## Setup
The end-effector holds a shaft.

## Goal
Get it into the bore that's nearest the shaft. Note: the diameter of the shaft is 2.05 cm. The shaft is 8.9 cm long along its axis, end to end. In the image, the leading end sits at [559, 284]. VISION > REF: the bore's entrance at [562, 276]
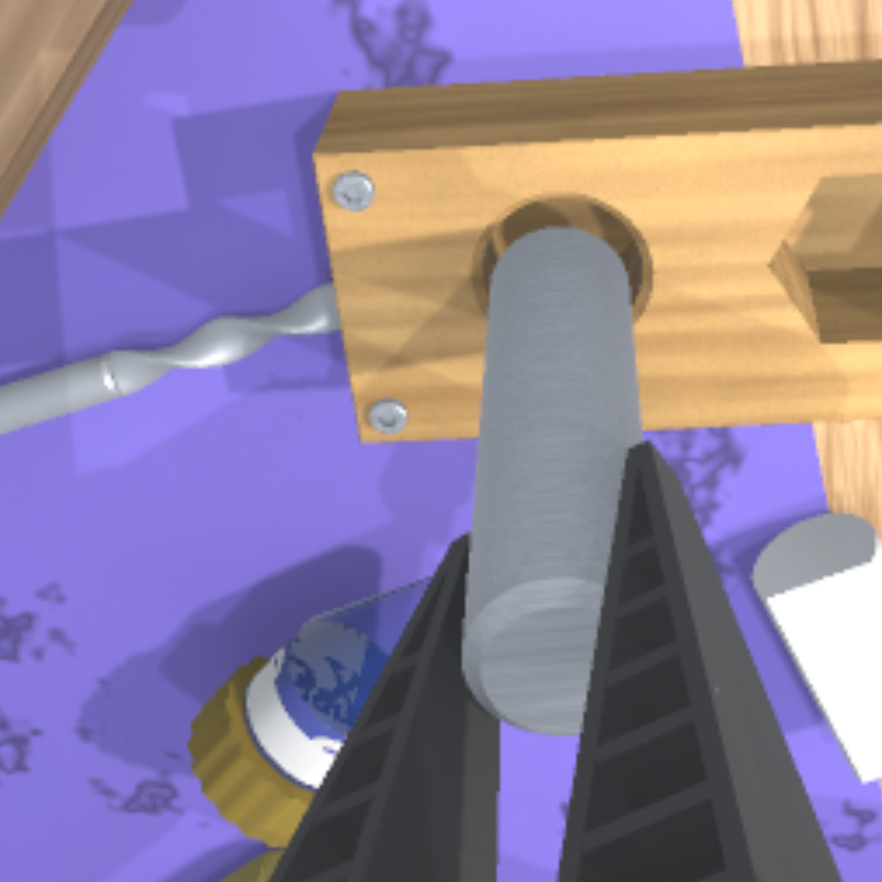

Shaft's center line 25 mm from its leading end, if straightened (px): [553, 369]
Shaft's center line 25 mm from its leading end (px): [560, 366]
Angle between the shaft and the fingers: 4°
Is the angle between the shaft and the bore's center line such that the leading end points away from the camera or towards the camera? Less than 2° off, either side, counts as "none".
none
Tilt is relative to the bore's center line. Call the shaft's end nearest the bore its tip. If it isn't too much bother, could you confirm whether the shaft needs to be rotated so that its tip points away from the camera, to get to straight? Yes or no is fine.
No
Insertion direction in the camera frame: [0.02, -0.52, 0.86]
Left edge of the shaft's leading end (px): [504, 281]
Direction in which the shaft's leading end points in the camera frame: [-0.02, -0.50, 0.87]
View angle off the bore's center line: 27°
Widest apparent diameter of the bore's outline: 161 px
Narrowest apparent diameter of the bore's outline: 143 px
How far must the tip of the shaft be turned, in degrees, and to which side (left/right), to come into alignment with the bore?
2 degrees, right
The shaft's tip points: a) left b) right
a
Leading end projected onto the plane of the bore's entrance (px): [560, 277]
